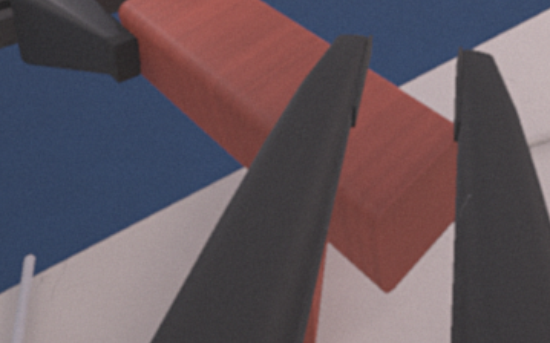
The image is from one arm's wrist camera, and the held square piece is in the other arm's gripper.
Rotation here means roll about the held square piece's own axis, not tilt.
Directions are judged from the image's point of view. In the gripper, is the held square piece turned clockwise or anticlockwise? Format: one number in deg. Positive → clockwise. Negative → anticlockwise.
-13
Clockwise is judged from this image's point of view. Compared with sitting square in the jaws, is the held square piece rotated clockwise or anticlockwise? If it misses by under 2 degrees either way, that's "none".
anticlockwise
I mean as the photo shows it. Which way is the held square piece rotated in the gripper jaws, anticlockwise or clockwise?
anticlockwise
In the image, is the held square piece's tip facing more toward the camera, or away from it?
toward
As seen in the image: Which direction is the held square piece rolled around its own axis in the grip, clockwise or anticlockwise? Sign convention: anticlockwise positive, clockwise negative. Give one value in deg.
+13
